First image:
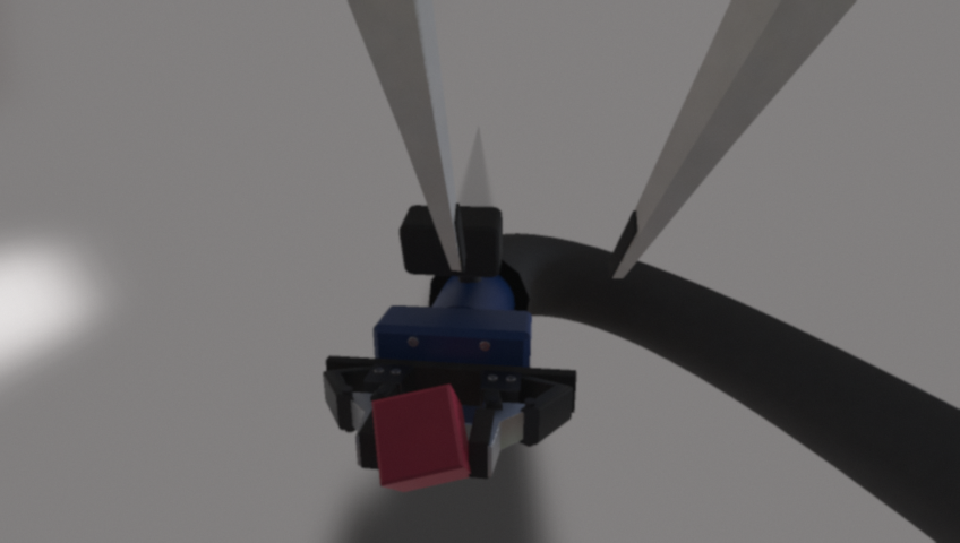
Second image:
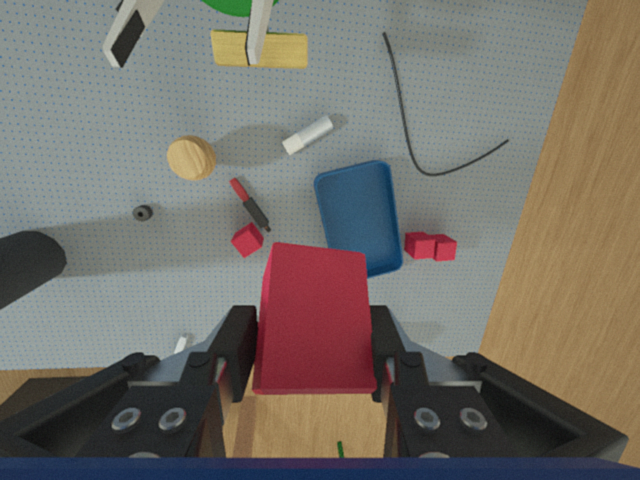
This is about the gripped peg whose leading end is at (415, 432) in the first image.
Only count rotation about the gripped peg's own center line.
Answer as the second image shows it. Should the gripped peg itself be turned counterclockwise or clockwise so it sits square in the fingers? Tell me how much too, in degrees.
Counterclockwise, 16°
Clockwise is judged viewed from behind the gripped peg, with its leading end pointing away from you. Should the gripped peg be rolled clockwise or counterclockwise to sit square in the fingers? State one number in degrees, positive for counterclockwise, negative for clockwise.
16
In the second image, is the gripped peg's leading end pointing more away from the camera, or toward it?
Away
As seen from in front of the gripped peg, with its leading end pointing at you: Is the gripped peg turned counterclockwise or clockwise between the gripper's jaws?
Counterclockwise
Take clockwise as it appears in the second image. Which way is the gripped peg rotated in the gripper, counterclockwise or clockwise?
Clockwise
